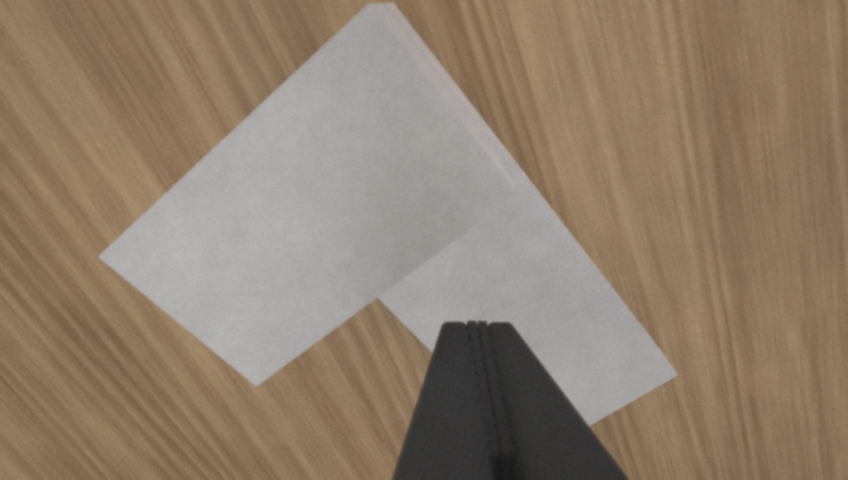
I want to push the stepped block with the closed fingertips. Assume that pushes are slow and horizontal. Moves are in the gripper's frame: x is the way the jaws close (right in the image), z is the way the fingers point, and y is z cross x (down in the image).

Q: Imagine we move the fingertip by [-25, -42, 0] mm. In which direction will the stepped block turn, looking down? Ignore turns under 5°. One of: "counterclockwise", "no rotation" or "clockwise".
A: no rotation
